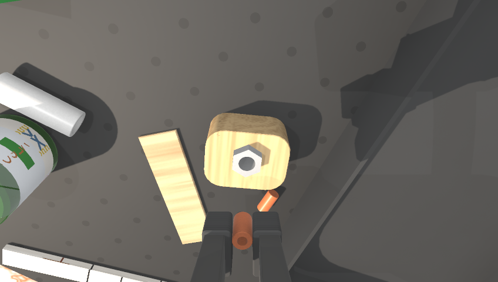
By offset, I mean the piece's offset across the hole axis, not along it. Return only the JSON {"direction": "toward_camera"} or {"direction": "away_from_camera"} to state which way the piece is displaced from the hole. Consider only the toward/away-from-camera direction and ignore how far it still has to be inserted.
{"direction": "away_from_camera"}
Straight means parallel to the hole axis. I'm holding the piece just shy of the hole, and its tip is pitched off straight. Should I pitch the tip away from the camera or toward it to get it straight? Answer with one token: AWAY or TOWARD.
TOWARD
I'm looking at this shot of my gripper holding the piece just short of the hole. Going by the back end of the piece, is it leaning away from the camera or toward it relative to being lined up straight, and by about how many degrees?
Toward the camera, 11°
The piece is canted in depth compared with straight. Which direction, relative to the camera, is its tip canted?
Away from the camera
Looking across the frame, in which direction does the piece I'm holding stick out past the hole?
To the left.
